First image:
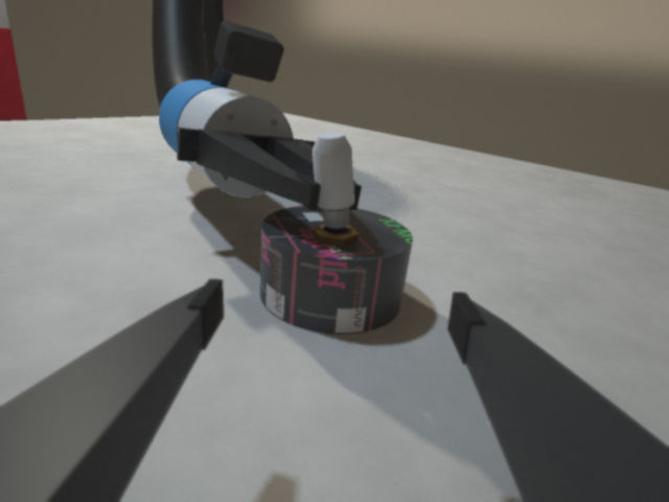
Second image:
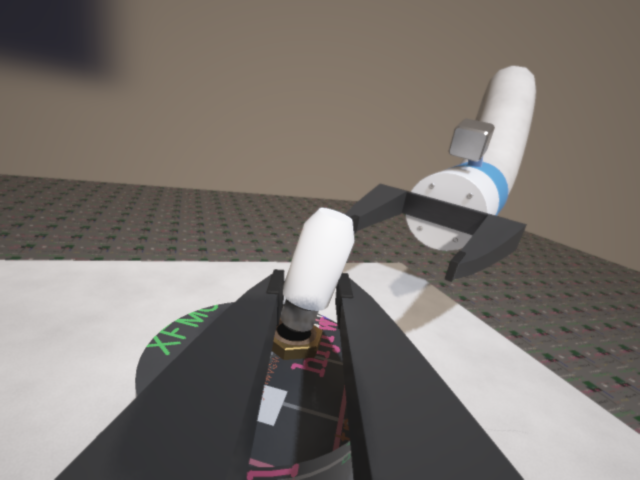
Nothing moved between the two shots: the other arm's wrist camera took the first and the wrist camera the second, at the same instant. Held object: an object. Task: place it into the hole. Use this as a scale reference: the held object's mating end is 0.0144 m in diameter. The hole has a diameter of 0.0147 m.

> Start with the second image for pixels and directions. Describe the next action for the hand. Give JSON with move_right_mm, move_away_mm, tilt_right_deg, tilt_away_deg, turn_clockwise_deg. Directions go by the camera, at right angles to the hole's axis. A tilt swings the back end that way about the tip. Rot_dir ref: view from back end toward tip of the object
{"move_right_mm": -0.1, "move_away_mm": -1.0, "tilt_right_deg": -10, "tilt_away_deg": 0, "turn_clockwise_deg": 0}
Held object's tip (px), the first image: (337, 225)
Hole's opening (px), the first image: (336, 229)
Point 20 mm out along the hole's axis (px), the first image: (339, 194)
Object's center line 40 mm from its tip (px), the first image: (332, 154)
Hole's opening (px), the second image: (293, 331)
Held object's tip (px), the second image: (295, 324)
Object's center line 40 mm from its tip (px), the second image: (326, 238)
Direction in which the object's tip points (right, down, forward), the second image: [-0.32, 0.89, 0.32]
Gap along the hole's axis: 3 mm
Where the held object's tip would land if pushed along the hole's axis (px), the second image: (294, 329)
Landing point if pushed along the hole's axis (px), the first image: (336, 230)
